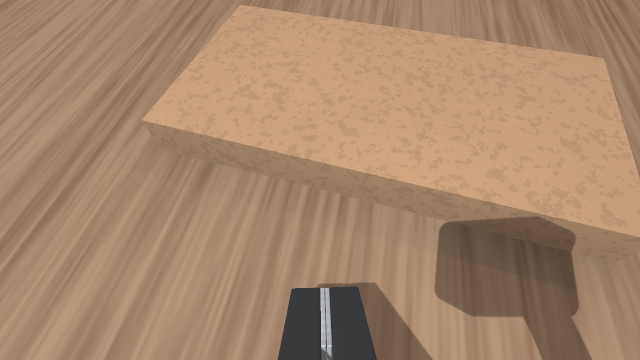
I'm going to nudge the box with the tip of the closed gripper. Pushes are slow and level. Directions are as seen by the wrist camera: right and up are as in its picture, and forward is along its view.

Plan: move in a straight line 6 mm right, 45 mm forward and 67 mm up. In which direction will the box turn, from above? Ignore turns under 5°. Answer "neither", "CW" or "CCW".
CW
